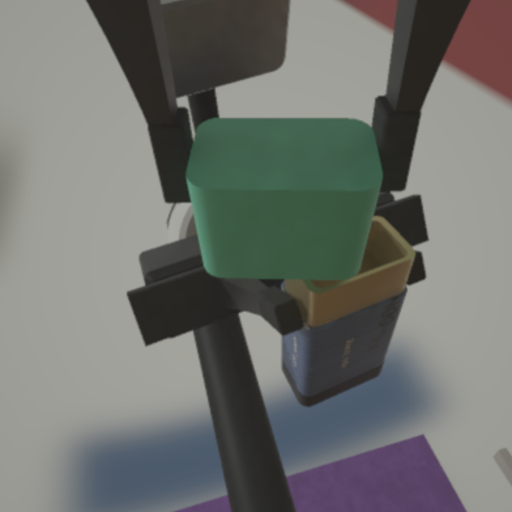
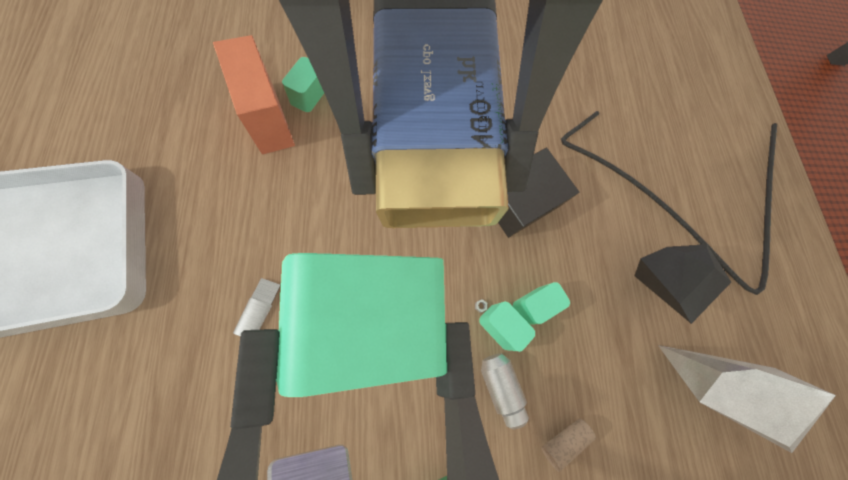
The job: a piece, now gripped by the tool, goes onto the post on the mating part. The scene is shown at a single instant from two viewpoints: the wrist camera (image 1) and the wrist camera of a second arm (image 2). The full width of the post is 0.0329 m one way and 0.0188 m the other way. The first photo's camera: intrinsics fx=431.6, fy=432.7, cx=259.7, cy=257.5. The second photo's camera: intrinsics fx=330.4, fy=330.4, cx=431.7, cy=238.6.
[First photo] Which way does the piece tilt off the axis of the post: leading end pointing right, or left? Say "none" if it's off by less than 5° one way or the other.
none
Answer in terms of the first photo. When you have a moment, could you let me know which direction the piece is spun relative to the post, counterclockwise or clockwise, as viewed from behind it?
Clockwise
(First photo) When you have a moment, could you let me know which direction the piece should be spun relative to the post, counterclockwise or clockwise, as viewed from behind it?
Counterclockwise
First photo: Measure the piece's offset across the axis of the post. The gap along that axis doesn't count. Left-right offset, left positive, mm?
18 mm
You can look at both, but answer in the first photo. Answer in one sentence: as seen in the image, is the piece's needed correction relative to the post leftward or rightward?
Its needed correction is rightward.
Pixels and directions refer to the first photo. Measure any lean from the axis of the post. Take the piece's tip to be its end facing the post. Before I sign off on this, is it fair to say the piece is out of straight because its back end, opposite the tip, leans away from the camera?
No
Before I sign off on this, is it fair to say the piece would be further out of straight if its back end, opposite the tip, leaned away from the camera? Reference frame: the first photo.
No
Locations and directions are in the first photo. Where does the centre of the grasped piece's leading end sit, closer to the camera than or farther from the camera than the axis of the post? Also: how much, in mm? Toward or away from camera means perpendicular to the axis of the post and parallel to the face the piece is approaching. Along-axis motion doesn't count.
Closer, 9 mm
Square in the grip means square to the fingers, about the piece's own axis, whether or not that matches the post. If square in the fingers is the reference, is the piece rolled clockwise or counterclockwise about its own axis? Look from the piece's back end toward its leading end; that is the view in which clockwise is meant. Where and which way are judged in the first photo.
Clockwise
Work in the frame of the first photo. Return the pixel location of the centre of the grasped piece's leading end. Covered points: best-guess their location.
x=281, y=242
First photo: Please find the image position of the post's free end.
x=349, y=251
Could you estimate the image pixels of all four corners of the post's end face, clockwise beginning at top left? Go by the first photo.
x=281, y=248, x=380, y=214, x=419, y=255, x=312, y=296
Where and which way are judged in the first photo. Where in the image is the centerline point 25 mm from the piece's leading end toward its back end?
x=283, y=161
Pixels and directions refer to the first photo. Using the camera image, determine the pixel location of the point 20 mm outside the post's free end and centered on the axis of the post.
x=358, y=195
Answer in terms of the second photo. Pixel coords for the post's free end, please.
x=441, y=218
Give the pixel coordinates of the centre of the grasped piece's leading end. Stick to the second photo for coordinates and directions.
x=364, y=260
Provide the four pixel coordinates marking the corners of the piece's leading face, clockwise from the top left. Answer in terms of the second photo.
x=288, y=252, x=450, y=257, x=412, y=265, x=281, y=262
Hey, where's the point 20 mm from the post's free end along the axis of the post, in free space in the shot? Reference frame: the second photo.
x=443, y=293
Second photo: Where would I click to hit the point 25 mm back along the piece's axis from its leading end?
x=363, y=363
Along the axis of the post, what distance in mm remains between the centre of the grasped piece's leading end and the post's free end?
11 mm
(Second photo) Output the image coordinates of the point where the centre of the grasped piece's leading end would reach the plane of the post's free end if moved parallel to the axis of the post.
x=365, y=218
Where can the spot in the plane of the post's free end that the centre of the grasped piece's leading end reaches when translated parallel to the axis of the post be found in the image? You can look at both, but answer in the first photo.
x=281, y=271
